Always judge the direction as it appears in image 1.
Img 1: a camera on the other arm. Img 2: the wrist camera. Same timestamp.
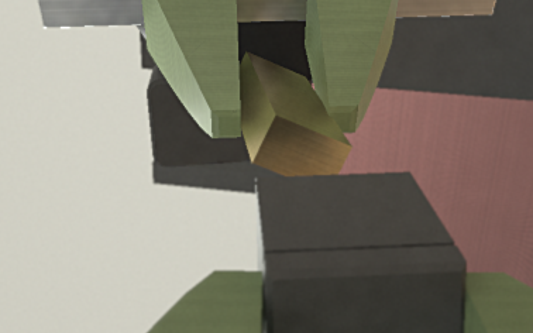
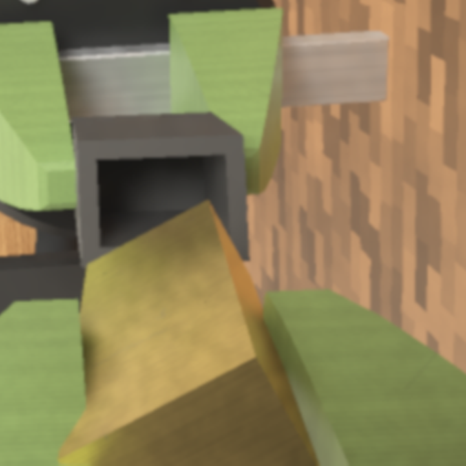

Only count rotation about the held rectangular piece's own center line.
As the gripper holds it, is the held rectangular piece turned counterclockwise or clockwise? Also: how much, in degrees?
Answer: clockwise, 27°

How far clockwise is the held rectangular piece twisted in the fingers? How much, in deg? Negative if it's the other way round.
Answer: 27
